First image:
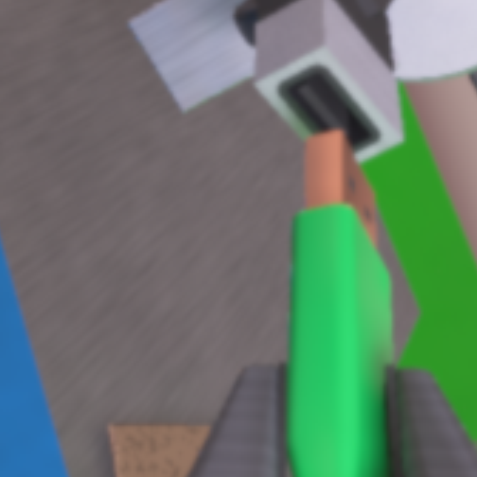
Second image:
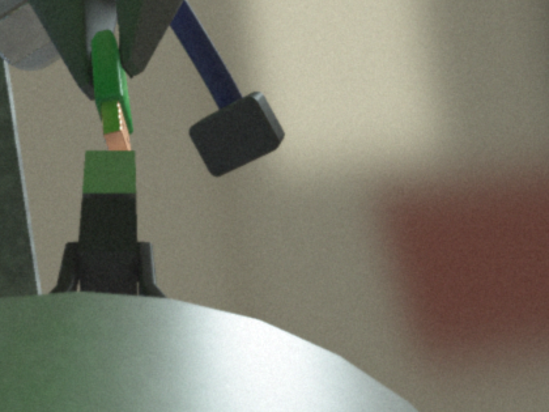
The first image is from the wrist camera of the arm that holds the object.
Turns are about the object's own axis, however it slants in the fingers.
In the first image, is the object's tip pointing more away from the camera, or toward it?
Away
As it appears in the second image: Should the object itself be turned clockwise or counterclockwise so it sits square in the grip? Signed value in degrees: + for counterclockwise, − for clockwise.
21
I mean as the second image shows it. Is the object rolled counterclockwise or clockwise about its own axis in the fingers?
Clockwise
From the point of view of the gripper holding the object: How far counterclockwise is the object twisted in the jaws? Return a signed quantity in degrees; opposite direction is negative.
21
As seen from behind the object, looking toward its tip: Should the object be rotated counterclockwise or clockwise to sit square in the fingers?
Clockwise
